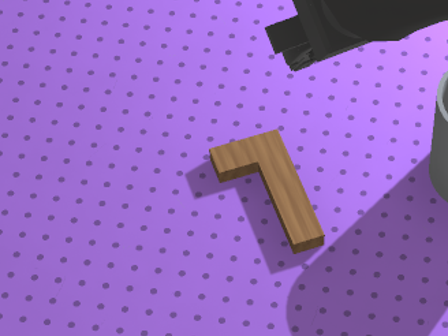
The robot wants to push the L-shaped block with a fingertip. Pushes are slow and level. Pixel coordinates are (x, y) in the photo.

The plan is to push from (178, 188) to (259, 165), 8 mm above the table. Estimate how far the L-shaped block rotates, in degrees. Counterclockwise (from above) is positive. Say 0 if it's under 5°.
-26
